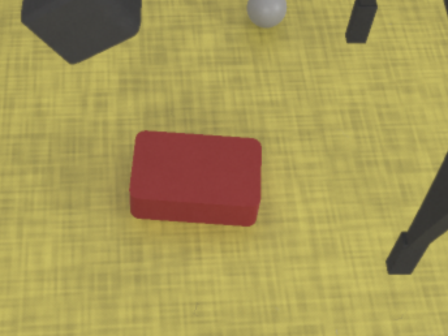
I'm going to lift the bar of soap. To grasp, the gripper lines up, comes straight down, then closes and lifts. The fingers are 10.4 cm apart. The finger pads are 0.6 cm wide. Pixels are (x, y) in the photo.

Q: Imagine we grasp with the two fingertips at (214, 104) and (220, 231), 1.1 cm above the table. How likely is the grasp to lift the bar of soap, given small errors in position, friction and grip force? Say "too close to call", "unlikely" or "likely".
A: likely
